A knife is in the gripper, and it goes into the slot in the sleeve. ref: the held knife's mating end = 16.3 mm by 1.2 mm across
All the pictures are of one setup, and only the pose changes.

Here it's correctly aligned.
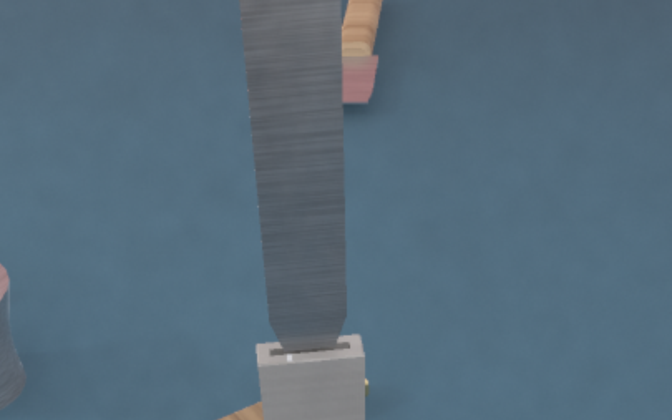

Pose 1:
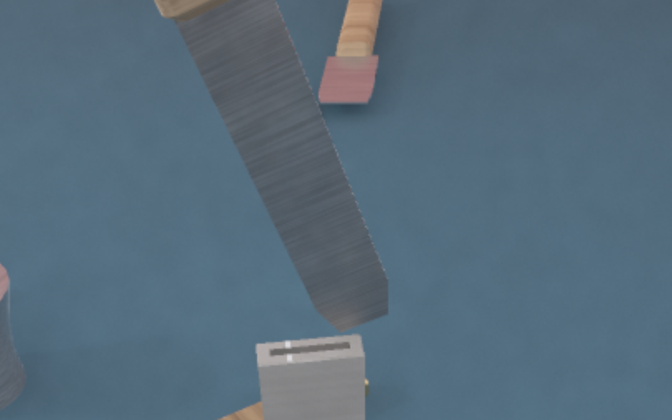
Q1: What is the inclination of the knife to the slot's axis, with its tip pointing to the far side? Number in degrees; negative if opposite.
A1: 4

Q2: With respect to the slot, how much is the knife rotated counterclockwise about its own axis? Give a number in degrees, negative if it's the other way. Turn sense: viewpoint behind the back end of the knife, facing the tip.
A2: 0

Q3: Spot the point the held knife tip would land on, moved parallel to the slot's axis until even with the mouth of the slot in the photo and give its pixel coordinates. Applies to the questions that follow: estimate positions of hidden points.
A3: (364, 330)

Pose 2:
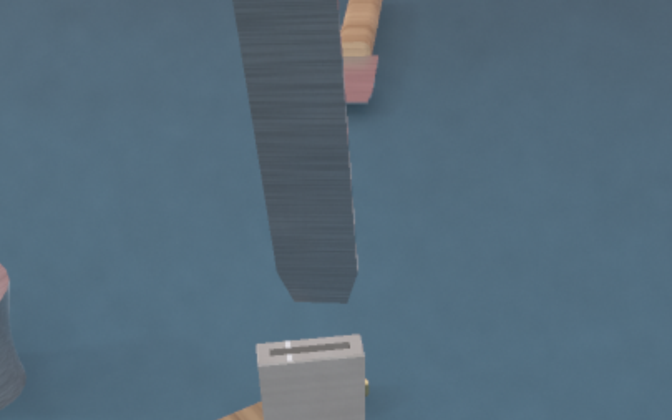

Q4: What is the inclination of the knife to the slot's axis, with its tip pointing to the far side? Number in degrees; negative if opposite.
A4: 7

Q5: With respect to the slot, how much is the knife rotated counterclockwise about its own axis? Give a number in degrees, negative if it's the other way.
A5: -15

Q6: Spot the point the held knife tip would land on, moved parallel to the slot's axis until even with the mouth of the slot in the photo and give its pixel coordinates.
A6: (322, 348)

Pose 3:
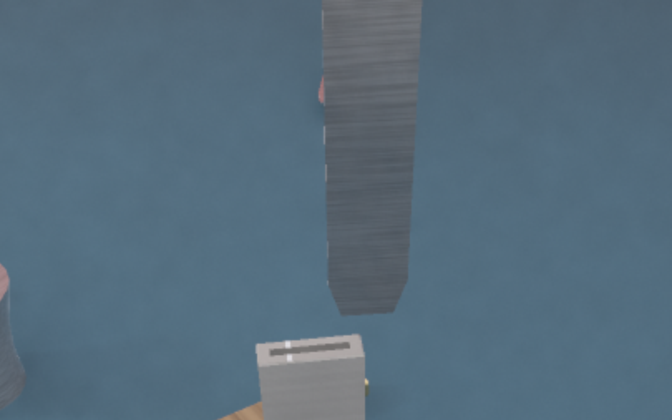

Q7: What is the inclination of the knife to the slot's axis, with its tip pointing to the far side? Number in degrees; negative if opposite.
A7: 0

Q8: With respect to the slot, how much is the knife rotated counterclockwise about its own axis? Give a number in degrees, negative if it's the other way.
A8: -2

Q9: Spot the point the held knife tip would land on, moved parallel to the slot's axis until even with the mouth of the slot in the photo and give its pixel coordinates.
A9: (367, 340)

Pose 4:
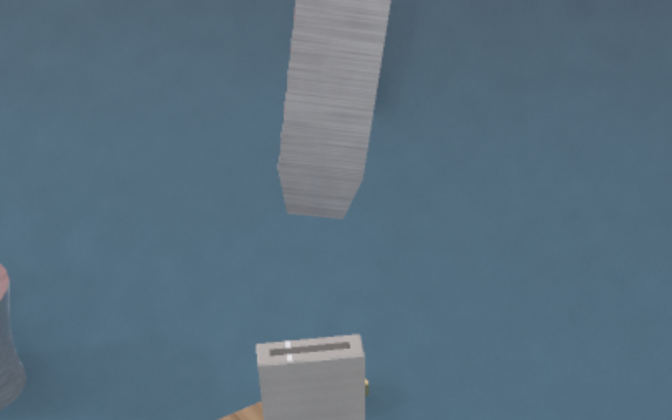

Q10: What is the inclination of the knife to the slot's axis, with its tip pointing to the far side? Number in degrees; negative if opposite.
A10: -13

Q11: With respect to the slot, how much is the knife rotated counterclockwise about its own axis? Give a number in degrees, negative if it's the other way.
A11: -1

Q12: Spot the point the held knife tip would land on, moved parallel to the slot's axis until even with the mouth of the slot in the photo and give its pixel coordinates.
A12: (320, 337)

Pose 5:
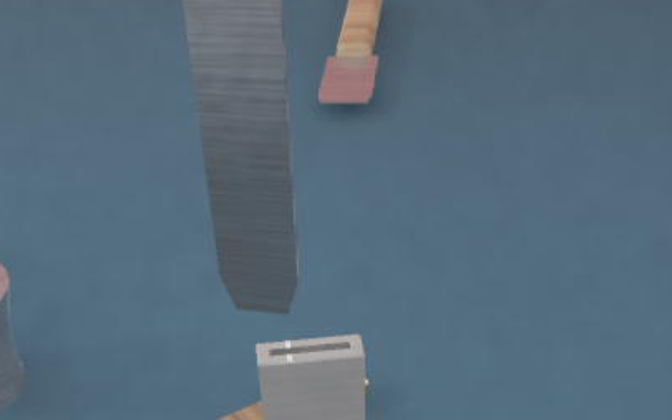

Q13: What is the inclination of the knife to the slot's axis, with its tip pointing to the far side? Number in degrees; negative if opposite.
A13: 0

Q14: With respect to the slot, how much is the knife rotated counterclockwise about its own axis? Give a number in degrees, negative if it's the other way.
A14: -19

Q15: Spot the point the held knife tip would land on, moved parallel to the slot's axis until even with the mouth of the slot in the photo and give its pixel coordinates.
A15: (266, 352)

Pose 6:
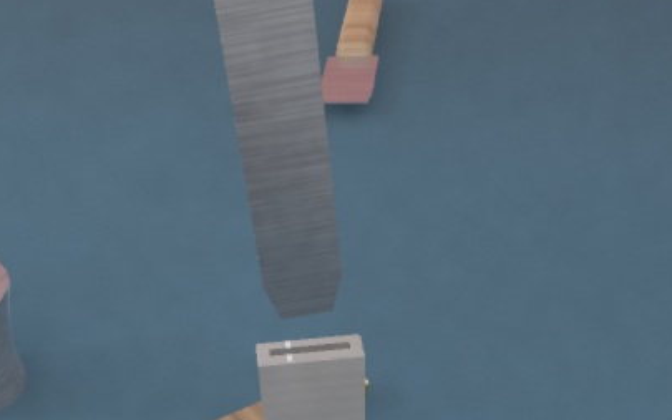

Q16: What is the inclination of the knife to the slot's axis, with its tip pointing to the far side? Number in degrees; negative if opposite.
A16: -5

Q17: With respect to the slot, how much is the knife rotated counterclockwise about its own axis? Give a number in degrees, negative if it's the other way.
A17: 2

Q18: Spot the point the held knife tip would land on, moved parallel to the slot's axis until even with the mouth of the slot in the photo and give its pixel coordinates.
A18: (308, 344)

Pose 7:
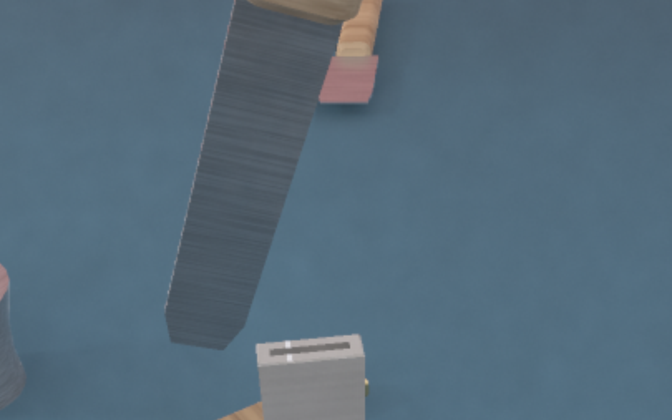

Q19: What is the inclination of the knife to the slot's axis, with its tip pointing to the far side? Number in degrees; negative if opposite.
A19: 10

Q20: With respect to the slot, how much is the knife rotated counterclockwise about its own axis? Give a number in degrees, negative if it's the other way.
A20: 0

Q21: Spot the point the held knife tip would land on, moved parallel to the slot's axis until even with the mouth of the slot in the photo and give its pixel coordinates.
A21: (201, 370)
